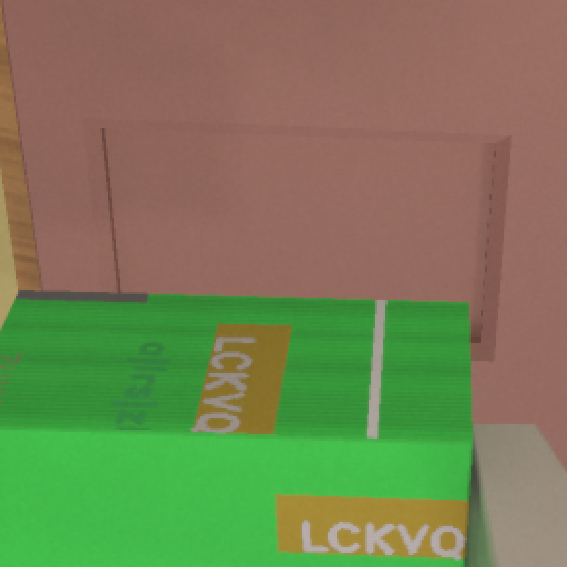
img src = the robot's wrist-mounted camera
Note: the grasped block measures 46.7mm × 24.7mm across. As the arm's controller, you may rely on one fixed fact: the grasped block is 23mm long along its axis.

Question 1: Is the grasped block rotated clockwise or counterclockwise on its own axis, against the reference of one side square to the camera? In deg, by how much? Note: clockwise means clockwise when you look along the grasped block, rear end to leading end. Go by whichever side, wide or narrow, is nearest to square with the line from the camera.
12 deg counterclockwise

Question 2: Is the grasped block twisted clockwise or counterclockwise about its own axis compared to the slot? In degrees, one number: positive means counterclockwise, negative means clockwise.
0

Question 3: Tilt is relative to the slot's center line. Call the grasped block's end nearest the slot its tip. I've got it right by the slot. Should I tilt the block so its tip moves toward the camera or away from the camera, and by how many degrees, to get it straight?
Tip away from the camera, 3°

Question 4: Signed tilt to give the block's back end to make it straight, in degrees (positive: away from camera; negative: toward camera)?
-3°

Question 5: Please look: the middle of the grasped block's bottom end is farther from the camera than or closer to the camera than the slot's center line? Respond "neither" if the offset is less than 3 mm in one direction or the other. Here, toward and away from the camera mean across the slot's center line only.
Closer

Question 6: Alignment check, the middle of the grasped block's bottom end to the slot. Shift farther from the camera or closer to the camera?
Farther

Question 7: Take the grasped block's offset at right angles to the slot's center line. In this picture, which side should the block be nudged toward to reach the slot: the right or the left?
It should be nudged toward the right.

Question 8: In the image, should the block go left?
No

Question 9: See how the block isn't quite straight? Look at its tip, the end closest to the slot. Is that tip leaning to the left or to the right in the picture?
Left

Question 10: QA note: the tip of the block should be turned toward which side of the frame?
Right
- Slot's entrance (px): (296, 245)
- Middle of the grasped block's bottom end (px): (248, 389)
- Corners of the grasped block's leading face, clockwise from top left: (20, 288), (468, 300), (458, 483), (52, 469)
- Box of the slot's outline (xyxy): [98, 132, 495, 349]
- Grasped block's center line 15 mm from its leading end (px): (231, 479)
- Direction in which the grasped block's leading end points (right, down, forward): [0.06, -0.60, 0.80]
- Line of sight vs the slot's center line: 28 deg
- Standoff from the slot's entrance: 44.3 mm
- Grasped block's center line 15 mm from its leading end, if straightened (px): (226, 472)
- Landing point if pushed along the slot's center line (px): (296, 212)
